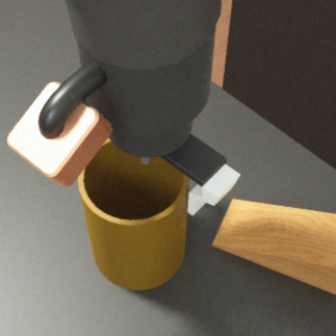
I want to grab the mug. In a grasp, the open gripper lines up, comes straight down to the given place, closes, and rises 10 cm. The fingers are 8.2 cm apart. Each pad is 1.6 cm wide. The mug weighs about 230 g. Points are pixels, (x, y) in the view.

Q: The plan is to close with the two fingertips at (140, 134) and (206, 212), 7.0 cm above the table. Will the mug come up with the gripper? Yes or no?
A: Yes
